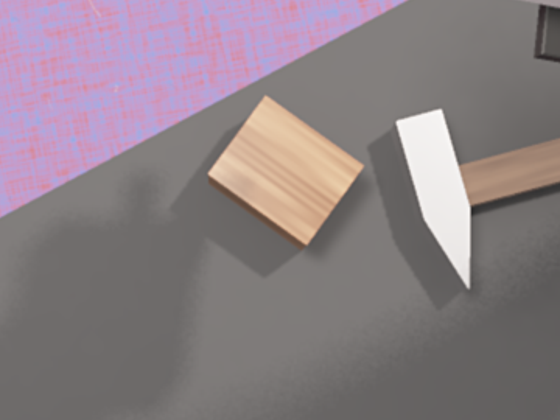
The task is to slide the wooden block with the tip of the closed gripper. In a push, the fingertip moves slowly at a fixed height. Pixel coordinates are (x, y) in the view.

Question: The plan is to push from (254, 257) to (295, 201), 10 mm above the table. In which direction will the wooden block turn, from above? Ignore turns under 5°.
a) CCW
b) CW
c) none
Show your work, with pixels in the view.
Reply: In the view, it goes mostly up.
The center of mass is at (284, 174).
The push's line passes right of the center of mass.
Pushing up, right of the center of mass, turns it counterclockwise.
Answer: a
